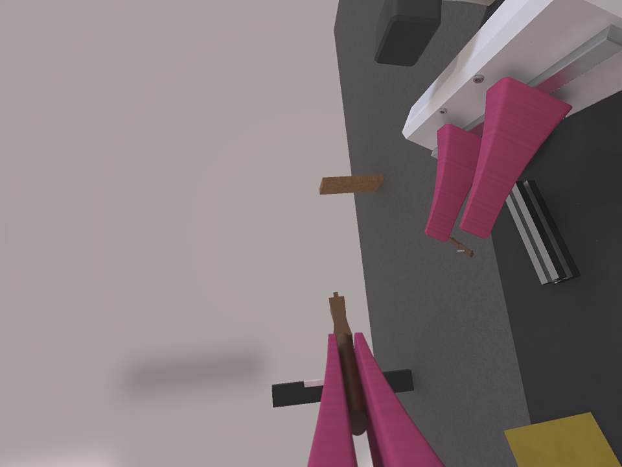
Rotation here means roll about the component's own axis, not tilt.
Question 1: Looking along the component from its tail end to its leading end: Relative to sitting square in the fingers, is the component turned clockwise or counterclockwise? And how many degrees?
5.4 deg counterclockwise
